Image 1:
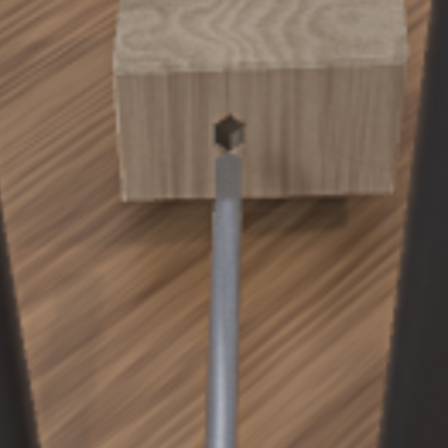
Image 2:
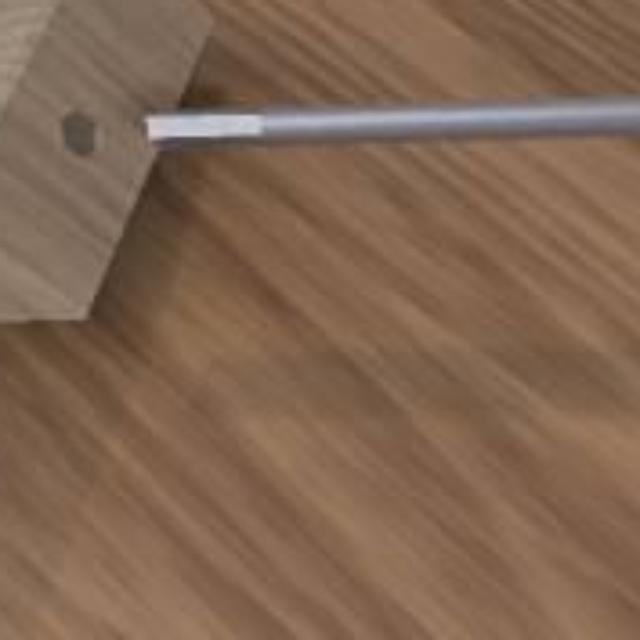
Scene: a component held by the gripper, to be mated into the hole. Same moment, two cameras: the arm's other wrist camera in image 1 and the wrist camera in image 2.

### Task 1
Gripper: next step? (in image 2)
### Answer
It's lined up and straight, so guide it straight in.
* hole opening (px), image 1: [229, 135]
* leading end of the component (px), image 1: [228, 165]
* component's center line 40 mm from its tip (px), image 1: [222, 386]
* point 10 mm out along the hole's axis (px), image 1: [228, 183]
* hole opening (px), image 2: [83, 134]
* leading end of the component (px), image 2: [158, 130]
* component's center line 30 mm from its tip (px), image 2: [504, 119]
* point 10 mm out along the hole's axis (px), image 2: [196, 131]
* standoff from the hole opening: 6.8 mm
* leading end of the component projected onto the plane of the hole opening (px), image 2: [80, 132]
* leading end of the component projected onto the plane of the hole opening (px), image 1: [229, 133]
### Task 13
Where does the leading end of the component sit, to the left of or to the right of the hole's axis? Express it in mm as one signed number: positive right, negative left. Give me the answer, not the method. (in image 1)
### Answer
0.0
